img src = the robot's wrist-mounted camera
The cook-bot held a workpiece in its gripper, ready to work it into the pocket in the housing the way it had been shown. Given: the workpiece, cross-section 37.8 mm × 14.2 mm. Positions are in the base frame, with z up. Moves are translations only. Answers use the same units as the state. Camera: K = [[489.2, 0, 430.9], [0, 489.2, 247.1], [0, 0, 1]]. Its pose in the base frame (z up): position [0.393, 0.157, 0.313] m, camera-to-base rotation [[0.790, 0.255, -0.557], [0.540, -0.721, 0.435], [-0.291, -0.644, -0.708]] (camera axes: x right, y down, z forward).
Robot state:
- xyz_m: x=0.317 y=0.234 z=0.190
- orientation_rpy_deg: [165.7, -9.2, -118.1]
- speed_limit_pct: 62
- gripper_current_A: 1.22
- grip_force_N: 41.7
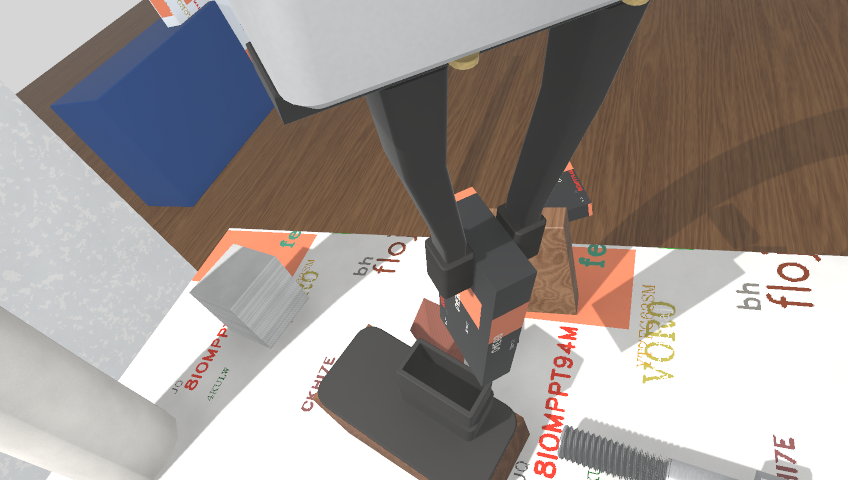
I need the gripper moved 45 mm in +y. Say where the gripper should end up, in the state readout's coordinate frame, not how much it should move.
x=0.317 y=0.279 z=0.190
